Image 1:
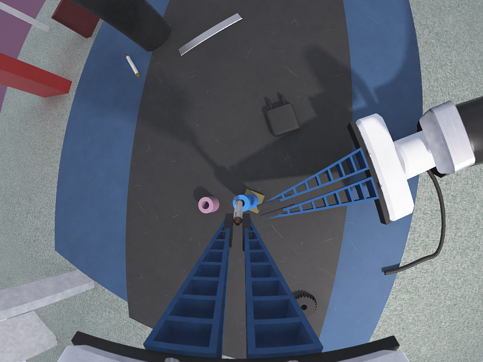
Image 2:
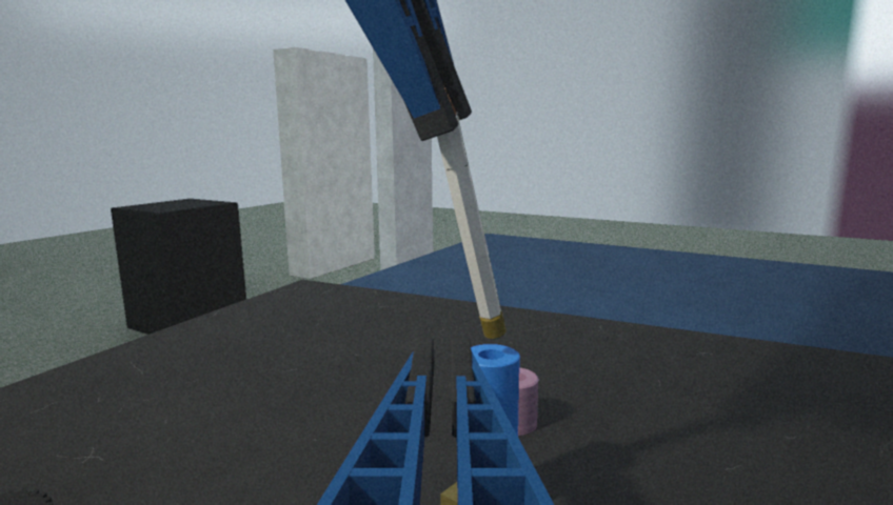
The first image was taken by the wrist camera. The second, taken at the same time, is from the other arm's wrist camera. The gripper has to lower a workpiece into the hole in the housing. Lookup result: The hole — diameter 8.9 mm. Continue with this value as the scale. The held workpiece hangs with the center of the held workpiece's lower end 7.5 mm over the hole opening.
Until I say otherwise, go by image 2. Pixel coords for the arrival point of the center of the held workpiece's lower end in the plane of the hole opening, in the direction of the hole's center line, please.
[495, 355]
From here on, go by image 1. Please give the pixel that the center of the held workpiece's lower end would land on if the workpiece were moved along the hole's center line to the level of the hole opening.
[240, 202]
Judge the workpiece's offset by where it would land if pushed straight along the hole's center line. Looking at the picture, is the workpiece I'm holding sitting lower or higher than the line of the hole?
higher
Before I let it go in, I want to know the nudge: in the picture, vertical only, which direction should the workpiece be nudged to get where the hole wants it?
Down
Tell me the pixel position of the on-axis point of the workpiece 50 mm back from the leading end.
[238, 213]
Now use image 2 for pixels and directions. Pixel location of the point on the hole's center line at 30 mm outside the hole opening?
[491, 269]
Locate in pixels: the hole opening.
[491, 354]
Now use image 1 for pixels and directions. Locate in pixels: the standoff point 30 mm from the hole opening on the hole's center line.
[232, 205]
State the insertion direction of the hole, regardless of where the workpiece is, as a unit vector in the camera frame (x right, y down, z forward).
[0.28, 0.04, 0.96]
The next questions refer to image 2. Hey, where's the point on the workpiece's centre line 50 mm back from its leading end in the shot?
[464, 197]
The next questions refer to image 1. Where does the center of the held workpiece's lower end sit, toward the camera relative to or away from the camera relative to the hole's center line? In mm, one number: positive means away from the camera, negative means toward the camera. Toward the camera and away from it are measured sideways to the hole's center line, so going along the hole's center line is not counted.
-0.4
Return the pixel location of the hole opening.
[240, 203]
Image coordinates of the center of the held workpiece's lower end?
[238, 202]
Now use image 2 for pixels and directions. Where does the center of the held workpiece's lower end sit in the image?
[495, 334]
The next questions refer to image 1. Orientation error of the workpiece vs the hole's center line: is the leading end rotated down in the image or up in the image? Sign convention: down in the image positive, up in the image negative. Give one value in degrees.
-11
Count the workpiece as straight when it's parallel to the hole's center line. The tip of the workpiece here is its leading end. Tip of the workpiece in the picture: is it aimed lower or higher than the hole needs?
higher
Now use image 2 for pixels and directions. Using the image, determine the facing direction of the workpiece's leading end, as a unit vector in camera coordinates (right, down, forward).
[0.22, 0.88, 0.42]
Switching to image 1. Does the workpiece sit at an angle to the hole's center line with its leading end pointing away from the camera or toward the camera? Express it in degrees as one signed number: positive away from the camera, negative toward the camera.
14
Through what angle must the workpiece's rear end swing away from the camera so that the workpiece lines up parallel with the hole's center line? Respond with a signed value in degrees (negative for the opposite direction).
14
